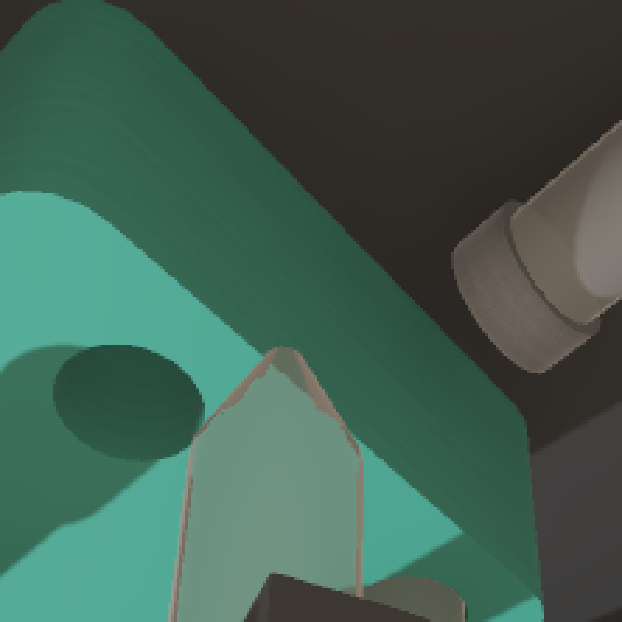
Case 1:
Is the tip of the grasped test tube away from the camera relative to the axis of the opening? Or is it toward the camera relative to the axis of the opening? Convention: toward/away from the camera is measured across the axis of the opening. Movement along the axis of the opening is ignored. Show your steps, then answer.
Tip at (284, 363), opening at (129, 405)
Gap along the axis ≈ 7.2 mm
Pushed straight in, it lands at (288, 300)
Its miss has a component of 131.8 px toward the camera
Scale that way ≈ 10.11 px/mm
Offset = 131.8 / 10.11 = 13.0 mm
So: toward
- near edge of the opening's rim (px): (133, 345)
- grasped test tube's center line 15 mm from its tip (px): (273, 514)
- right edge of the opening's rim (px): (204, 418)
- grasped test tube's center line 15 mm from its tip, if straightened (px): (273, 514)
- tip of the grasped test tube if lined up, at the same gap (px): (119, 467)
